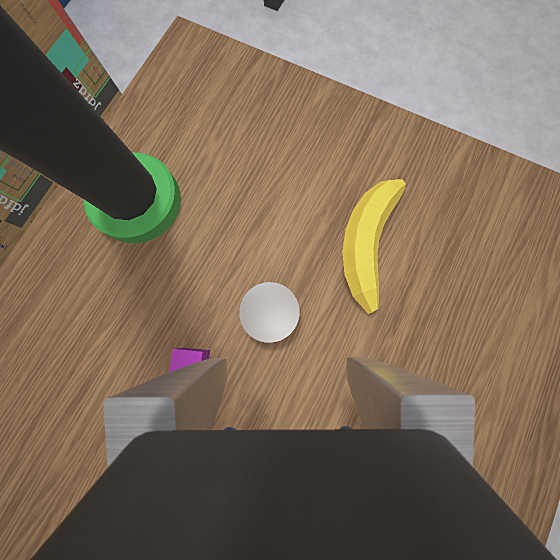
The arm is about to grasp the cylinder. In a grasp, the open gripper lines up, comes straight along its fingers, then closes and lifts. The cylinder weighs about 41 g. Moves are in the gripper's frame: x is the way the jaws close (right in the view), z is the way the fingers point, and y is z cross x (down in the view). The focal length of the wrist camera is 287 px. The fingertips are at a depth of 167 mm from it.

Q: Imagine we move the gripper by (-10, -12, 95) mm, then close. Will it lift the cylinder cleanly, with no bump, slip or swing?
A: Yes.
